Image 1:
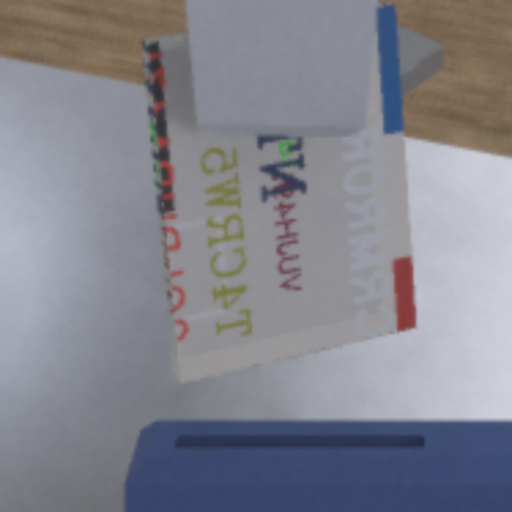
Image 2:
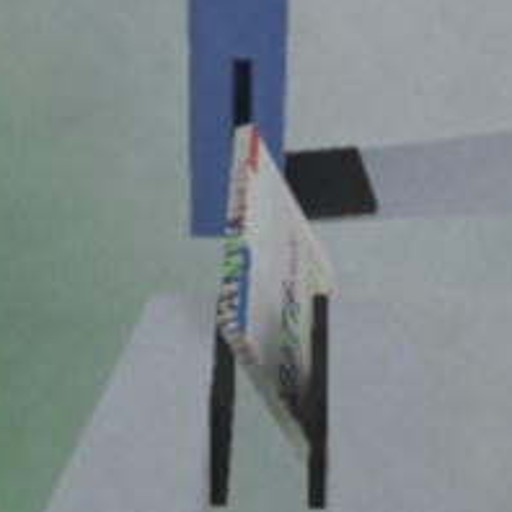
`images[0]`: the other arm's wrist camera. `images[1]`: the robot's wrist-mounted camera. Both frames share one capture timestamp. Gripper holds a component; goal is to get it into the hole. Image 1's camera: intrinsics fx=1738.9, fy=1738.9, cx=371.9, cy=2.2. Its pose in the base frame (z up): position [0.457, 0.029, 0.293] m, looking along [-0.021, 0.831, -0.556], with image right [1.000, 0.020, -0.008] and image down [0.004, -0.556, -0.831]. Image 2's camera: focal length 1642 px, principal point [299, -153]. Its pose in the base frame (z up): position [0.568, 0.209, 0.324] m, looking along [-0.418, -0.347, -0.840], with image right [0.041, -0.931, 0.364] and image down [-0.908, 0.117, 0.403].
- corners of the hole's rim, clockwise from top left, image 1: [178, 435], [423, 435], [424, 447], [175, 447]
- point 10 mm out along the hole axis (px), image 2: [237, 189]
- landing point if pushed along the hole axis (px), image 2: [287, 141]
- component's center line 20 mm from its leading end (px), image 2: [279, 320]
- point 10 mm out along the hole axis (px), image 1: [299, 346]
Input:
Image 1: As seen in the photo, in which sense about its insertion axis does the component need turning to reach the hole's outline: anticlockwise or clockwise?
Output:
clockwise
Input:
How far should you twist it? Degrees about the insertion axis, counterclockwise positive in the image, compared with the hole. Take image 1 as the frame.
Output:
-25
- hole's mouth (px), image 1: [300, 441]
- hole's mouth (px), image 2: [241, 141]
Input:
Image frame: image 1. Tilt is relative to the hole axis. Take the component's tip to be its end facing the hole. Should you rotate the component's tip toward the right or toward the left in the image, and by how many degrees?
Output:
Toward the left, 4°
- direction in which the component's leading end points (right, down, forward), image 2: [0.02, -0.48, 0.88]
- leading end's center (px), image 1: [298, 352]
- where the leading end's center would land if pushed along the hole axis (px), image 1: [299, 468]
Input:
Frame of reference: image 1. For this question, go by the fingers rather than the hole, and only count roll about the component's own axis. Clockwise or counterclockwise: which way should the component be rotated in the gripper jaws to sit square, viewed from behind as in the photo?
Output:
Clockwise
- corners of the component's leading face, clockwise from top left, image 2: [235, 128], [251, 122], [332, 266], [316, 271]
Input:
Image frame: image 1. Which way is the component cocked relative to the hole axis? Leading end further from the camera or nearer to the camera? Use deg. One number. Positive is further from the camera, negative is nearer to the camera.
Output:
-1
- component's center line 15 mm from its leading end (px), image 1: [285, 200]
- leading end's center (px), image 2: [285, 198]
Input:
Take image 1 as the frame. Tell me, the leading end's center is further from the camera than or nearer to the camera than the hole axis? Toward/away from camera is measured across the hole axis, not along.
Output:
nearer
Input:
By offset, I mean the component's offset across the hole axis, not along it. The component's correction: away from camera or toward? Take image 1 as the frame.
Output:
Away from the camera.
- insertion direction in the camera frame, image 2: [0.01, -0.42, 0.91]
